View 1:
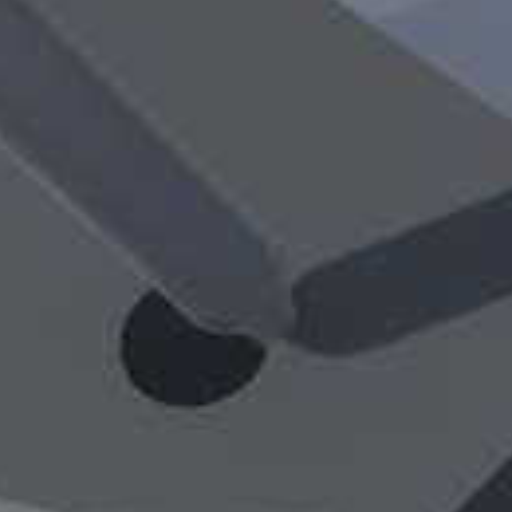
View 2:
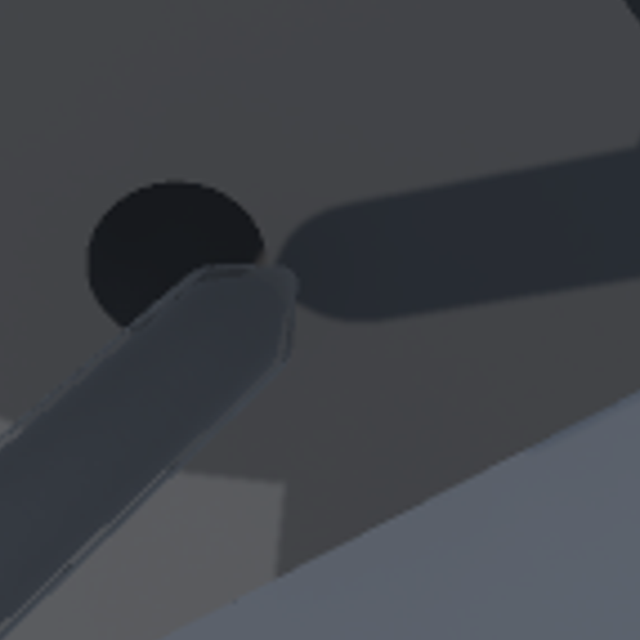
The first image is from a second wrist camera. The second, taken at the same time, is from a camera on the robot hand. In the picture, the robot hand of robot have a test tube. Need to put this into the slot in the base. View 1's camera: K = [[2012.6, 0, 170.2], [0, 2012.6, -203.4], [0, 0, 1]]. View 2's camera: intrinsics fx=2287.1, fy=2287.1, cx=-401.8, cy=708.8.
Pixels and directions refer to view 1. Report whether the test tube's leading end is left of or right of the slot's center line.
Right
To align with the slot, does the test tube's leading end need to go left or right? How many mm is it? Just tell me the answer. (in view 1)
Left, 6.8 mm
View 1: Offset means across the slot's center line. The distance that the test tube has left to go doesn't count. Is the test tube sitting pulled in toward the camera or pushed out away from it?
Pulled in toward the camera, 1.9 mm.
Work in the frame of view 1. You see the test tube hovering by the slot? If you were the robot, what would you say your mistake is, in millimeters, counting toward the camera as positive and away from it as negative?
+1.9 mm
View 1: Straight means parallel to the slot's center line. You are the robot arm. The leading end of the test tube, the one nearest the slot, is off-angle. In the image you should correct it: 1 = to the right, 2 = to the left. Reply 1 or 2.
2
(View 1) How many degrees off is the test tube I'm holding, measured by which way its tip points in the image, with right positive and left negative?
20°
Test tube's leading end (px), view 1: (283, 326)
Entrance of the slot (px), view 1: (194, 337)
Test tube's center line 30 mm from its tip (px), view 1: (69, 123)
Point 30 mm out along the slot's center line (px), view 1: (113, 99)
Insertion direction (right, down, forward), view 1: [0.19, 0.72, 0.67]
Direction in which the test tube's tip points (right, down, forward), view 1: [0.52, 0.62, 0.59]
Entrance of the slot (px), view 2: (175, 264)
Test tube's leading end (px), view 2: (281, 280)
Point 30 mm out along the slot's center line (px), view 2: (116, 489)
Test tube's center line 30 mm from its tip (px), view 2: (61, 480)
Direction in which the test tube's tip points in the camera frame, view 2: [0.61, -0.50, 0.61]
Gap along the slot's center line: 0.5 mm
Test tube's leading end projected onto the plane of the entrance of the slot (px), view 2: (282, 277)
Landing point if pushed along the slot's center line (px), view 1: (284, 330)
